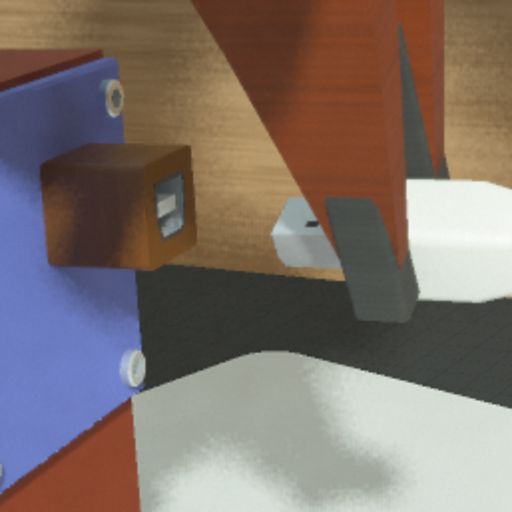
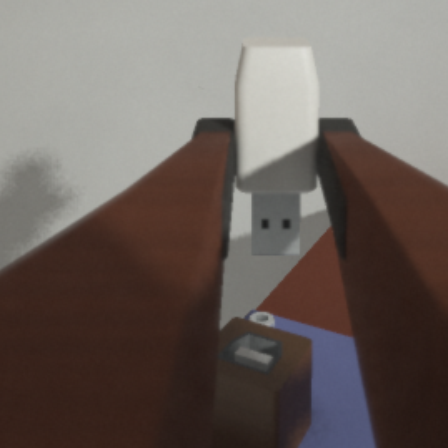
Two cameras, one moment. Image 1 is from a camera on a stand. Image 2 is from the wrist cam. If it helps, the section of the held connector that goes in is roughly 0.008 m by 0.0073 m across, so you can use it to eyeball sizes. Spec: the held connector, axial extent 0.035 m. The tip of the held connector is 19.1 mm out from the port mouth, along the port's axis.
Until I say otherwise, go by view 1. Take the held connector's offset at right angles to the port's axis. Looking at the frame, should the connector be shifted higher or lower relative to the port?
Higher
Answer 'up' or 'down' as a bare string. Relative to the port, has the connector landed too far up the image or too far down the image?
down
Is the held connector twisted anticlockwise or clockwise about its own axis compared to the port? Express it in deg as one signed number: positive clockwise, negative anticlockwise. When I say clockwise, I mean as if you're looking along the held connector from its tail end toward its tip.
-26.8
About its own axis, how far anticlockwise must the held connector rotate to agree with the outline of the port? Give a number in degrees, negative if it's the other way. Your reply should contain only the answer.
-26.8
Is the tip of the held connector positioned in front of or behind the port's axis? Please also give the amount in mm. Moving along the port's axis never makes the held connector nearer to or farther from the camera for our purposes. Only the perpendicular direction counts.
in front, 1.8 mm
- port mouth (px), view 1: [170, 206]
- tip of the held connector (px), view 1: [284, 234]
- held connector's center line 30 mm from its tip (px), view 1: [486, 241]
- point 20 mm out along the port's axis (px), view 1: [295, 210]
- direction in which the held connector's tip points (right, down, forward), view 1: [-0.94, -0.02, 0.34]
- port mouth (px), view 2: [253, 351]
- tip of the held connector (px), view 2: [274, 245]
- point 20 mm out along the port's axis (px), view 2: [253, 244]
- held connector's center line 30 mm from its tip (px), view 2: [275, 74]
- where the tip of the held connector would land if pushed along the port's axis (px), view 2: [274, 346]
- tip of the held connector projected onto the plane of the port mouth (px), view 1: [164, 229]
